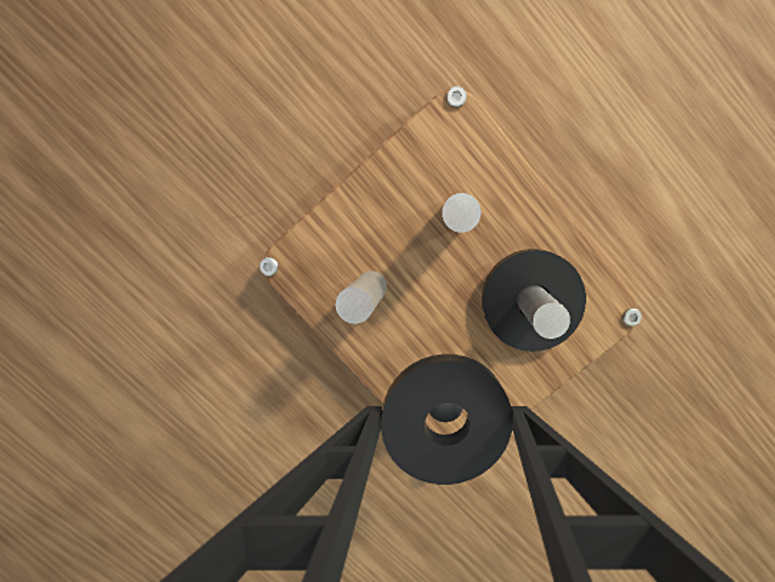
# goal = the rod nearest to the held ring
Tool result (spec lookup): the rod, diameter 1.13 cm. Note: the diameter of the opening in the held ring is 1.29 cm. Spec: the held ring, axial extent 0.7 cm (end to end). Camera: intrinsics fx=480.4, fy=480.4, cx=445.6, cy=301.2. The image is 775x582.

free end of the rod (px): [445, 405]
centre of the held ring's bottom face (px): [445, 414]
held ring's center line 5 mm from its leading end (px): [447, 421]
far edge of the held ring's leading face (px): [445, 471]
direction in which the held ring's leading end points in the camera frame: [-0.08, -0.19, 0.98]
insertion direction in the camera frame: [0.00, -0.20, 0.98]
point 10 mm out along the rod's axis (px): [445, 419]
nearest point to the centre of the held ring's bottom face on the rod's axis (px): [445, 418]
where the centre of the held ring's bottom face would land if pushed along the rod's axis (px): [445, 402]
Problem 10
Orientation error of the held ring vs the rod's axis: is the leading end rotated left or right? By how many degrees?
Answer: 5 degrees left
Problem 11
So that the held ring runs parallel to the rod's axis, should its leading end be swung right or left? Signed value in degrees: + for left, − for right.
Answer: -5
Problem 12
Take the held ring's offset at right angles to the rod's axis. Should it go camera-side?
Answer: No.
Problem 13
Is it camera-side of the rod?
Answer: Yes.
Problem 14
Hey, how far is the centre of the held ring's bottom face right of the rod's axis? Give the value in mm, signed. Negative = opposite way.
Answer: +0.1
